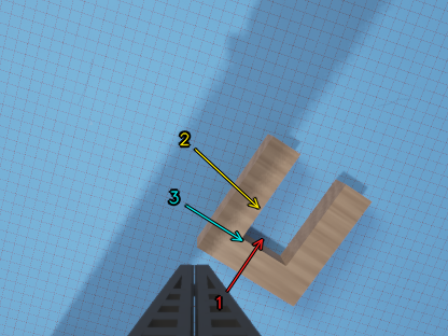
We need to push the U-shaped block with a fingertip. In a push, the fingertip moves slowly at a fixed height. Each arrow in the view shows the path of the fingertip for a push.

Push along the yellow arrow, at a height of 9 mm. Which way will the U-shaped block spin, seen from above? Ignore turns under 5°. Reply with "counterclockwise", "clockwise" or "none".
none
